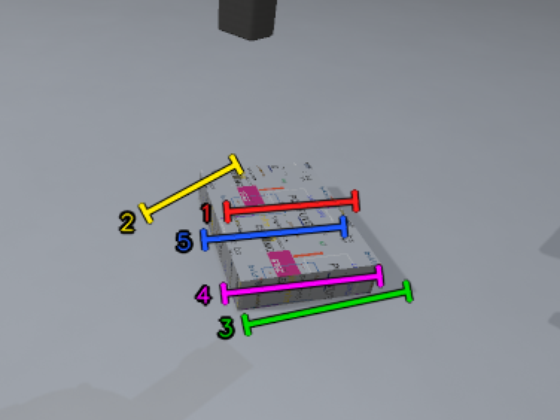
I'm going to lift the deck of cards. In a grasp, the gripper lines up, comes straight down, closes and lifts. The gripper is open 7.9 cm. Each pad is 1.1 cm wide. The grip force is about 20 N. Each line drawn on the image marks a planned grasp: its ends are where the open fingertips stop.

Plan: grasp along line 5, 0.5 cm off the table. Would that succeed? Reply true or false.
true
